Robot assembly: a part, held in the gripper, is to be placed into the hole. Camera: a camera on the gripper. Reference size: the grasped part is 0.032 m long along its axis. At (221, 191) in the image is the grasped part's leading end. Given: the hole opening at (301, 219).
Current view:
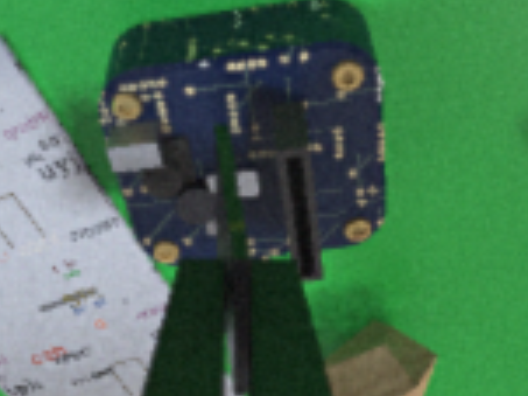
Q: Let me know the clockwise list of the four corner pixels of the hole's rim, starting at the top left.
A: (285, 157), (302, 155), (316, 275), (300, 277)

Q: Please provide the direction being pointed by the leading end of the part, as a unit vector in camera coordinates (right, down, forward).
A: [-0.09, -0.66, 0.74]

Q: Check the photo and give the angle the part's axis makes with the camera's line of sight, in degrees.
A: 35 degrees

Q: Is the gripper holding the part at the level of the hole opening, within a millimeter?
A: Yes

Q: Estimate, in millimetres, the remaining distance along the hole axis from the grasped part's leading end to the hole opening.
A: 1 mm

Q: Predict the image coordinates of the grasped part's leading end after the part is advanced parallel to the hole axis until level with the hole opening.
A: (221, 189)

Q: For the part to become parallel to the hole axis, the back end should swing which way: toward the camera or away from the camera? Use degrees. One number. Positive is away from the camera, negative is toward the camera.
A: 1

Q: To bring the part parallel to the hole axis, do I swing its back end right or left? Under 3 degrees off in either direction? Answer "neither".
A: Left

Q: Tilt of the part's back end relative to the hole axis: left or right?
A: Right

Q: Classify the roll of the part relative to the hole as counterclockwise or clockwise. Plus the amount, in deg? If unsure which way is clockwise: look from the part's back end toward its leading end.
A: Clockwise, 9 degrees

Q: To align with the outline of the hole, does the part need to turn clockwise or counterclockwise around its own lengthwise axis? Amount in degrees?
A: Counterclockwise, 9 degrees

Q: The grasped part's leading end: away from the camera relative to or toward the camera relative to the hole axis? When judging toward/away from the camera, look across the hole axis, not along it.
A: Toward

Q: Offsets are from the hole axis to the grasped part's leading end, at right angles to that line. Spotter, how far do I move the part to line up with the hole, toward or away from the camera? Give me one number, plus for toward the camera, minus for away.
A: -7 mm

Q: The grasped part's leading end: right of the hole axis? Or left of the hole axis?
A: Left

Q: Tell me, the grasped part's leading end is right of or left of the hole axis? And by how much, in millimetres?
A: Left, 12 mm
